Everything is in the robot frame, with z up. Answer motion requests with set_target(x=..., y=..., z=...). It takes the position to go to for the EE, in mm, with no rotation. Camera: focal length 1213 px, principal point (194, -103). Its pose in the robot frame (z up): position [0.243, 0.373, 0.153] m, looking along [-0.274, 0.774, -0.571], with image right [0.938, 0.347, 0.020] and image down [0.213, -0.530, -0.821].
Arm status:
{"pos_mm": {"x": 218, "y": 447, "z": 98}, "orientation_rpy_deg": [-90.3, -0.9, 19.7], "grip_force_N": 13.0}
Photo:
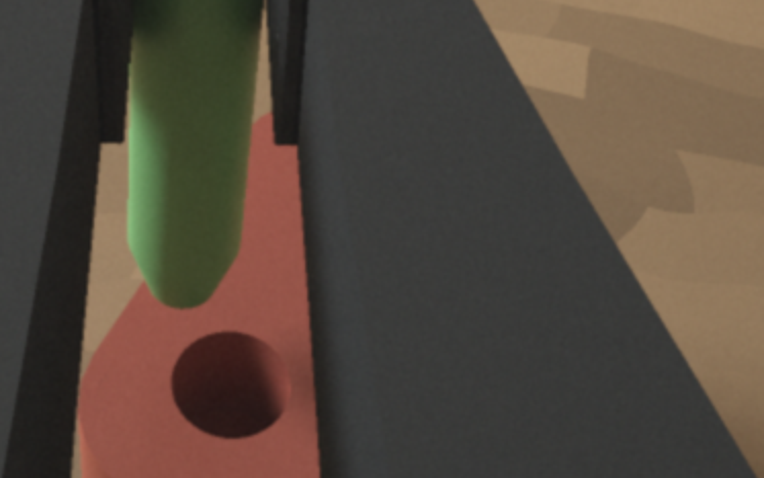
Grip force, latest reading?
13.0 N

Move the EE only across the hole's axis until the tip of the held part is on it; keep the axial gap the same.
set_target(x=224, y=445, z=98)

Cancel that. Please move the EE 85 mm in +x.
set_target(x=303, y=447, z=98)
